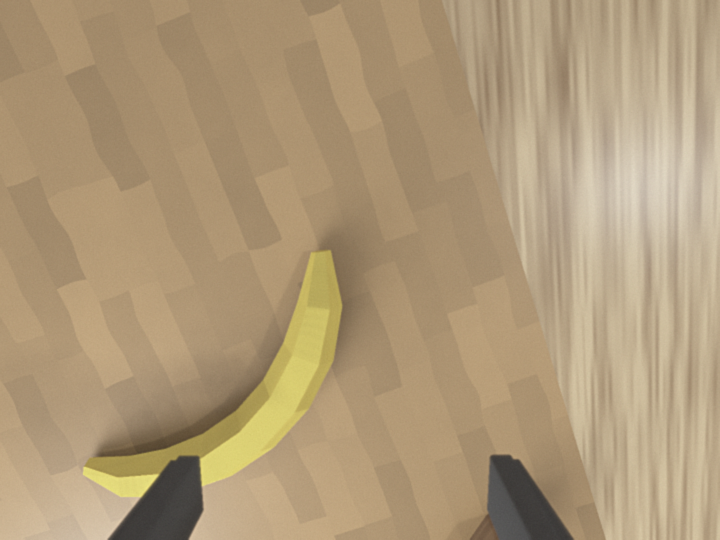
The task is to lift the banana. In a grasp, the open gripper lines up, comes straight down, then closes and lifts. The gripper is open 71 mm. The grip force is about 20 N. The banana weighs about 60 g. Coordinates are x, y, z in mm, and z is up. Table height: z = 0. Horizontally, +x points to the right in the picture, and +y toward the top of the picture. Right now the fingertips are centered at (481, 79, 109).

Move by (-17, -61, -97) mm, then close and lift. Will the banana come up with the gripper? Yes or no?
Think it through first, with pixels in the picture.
Open fingertips: (247, 463) and (389, 463)
Their height above the table: 12 mm
Way in: a finger hits the banana at (238, 463).
Answer: No

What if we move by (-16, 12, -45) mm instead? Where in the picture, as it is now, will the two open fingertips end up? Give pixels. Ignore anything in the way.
(203, 367) and (406, 367)

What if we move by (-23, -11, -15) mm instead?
(144, 484) and (391, 484)

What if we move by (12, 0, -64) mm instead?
(290, 376) and (468, 375)

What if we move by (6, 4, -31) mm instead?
(258, 407) and (479, 406)
